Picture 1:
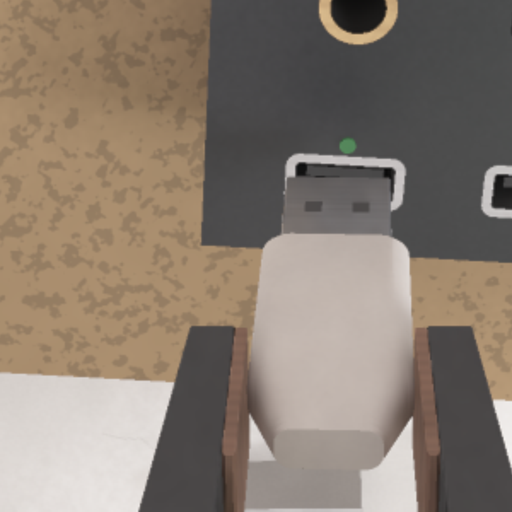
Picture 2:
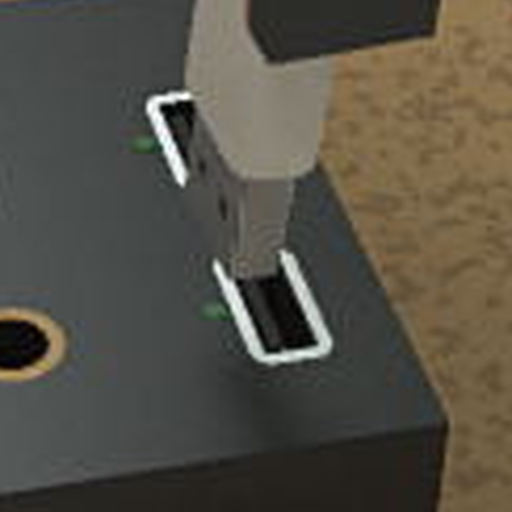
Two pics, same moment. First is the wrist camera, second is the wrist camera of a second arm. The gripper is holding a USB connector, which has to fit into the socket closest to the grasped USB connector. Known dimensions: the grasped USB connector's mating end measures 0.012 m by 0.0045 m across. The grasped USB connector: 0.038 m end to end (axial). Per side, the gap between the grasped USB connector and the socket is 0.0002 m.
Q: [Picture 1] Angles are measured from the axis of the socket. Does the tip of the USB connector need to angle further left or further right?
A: Further left

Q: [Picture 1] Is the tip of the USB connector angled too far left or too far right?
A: Too far right

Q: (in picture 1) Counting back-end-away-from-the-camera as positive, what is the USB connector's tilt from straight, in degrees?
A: 5 degrees

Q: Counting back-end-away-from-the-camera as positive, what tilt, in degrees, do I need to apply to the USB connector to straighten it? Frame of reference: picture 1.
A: -5 degrees

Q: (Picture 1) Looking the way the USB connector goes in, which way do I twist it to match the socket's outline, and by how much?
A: Clockwise, 4°

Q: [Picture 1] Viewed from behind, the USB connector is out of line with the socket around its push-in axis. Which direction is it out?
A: Counterclockwise

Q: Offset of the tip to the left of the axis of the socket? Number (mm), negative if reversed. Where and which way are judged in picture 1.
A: 1

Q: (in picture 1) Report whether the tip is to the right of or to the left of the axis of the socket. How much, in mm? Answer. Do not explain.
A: 1 mm left

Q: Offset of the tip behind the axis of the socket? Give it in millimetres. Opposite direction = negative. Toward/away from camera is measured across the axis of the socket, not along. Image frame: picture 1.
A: -5
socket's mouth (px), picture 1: [344, 182]
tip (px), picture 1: [338, 192]
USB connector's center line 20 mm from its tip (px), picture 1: [333, 312]
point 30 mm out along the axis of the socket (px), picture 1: [347, 338]
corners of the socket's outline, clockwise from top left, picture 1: [295, 161], [396, 167], [392, 202], [293, 196]
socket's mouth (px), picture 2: [272, 305]
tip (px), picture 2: [229, 234]
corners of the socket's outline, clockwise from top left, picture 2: [225, 264], [279, 256], [320, 347], [265, 355]
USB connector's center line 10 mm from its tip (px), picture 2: [244, 143]
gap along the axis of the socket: 10 mm
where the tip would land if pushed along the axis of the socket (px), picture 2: [224, 321]
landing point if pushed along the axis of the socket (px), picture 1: [337, 148]

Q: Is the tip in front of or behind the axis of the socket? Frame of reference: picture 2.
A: in front

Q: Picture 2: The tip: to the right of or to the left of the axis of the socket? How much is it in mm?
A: 4 mm left

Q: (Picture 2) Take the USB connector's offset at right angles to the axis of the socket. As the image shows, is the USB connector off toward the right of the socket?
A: No
